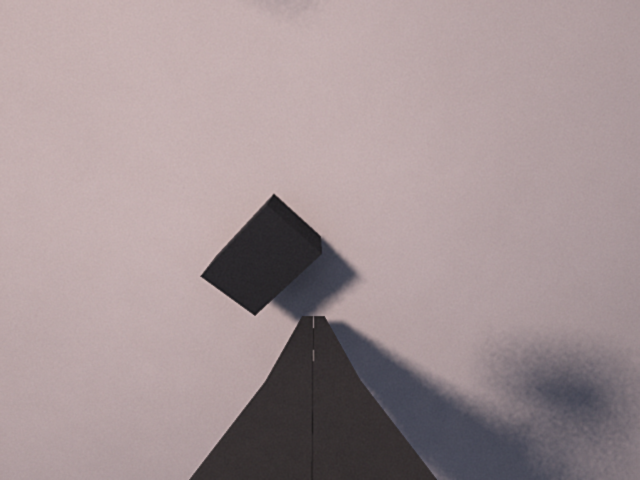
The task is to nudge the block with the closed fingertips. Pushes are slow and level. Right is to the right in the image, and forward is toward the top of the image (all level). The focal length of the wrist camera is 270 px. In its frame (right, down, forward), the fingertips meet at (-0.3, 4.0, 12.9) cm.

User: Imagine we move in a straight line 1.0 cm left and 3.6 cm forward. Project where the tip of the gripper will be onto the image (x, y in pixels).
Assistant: (289, 257)

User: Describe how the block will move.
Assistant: It slides, and turns counterclockwise by about 20° (seen from above).
